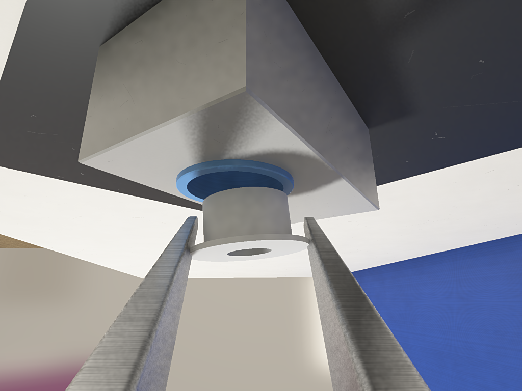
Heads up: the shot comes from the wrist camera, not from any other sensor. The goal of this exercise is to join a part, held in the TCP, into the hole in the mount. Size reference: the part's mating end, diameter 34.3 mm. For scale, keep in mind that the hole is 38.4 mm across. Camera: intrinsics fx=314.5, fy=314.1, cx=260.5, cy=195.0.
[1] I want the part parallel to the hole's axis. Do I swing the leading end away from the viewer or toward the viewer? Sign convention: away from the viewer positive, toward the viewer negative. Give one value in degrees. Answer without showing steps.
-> 0
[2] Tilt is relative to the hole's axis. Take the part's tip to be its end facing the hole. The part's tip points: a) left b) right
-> a
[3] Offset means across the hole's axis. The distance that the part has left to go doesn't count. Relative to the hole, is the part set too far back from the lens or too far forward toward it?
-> Too far back from the lens, 2.9 mm.
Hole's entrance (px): [235, 189]
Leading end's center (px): [245, 201]
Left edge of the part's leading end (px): [202, 204]
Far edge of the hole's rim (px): [236, 203]
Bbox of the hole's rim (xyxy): [187, 171, 283, 203]
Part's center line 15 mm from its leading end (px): [248, 238]
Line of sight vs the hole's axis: 70 degrees
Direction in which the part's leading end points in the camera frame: [-0.09, -0.94, 0.32]
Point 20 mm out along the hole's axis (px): [235, 239]
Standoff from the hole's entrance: 0.0042 m
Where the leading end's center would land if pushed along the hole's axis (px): [245, 192]
